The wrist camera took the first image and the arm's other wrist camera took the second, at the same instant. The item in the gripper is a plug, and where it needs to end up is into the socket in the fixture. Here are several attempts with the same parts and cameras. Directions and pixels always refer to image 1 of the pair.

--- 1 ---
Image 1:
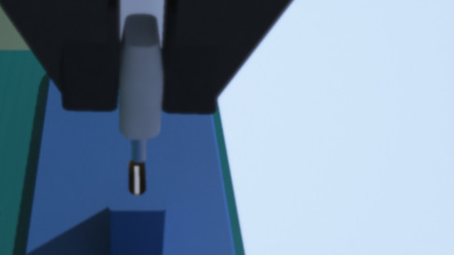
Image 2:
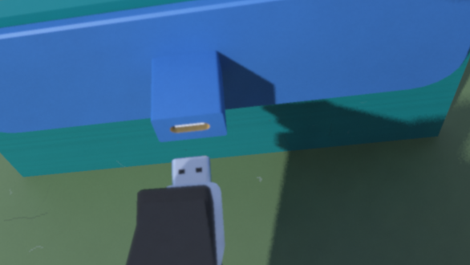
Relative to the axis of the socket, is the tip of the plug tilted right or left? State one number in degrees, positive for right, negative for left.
-0.1
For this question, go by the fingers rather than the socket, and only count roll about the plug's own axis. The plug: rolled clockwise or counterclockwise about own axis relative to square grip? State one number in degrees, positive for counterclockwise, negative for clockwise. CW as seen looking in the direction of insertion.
2.2
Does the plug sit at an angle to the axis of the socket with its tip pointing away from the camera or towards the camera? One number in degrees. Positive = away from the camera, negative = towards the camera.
0.0
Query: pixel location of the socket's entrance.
(137, 176)
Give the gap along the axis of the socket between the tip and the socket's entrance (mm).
7.7 mm

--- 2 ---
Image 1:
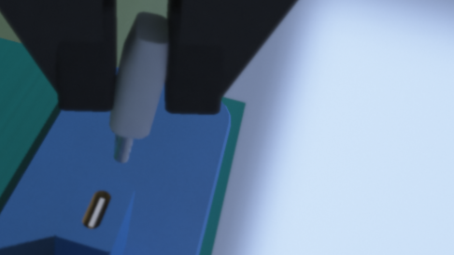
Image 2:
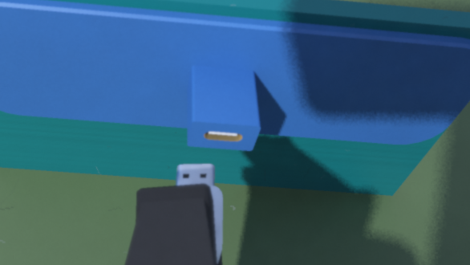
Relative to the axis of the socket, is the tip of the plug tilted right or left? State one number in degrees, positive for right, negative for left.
-5.2
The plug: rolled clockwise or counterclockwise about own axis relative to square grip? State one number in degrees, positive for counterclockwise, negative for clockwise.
0.5
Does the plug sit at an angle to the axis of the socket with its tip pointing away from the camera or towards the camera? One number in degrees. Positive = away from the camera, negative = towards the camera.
-3.1
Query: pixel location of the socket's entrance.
(97, 209)
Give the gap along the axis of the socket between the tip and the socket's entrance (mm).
9.5 mm

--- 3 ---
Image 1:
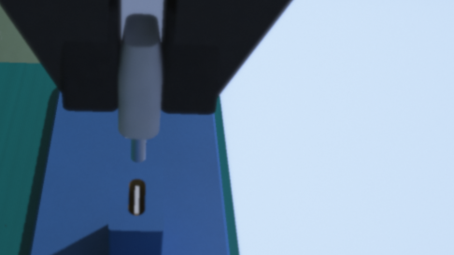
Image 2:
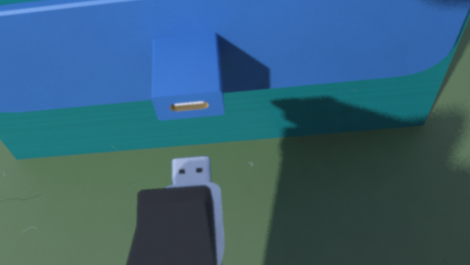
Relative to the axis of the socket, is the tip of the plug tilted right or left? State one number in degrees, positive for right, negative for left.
0.0
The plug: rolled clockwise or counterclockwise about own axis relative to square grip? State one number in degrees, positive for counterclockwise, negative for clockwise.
0.0
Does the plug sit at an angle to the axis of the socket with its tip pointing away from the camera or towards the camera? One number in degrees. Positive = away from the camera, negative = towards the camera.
0.0
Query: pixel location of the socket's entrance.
(137, 196)
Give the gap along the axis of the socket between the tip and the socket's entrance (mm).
13.4 mm

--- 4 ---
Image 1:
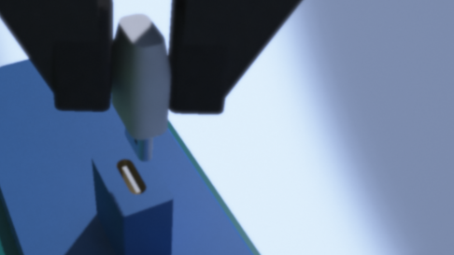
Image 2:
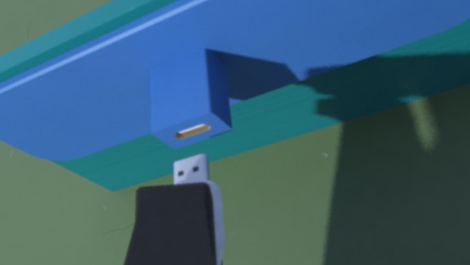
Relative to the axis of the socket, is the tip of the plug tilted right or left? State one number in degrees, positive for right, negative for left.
-2.0
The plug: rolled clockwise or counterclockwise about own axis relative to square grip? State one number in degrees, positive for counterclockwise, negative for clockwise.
23.7
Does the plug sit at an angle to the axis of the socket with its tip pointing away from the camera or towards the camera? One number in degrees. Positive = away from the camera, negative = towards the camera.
-0.9
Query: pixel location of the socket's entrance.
(131, 176)
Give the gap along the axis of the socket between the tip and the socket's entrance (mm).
7.3 mm

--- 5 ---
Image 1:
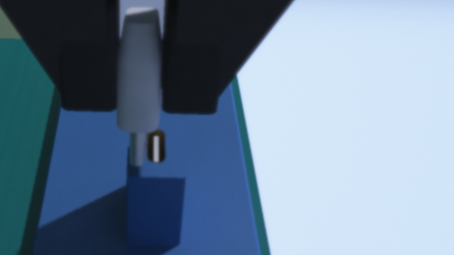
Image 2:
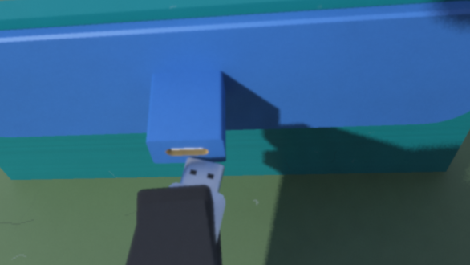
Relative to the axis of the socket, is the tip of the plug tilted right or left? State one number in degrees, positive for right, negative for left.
0.6
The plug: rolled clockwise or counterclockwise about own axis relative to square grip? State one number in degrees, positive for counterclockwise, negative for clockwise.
-4.1
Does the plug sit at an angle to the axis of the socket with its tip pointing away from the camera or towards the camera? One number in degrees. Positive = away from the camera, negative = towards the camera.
-13.0
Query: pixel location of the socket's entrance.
(156, 145)
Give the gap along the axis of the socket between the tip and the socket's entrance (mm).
1.0 mm
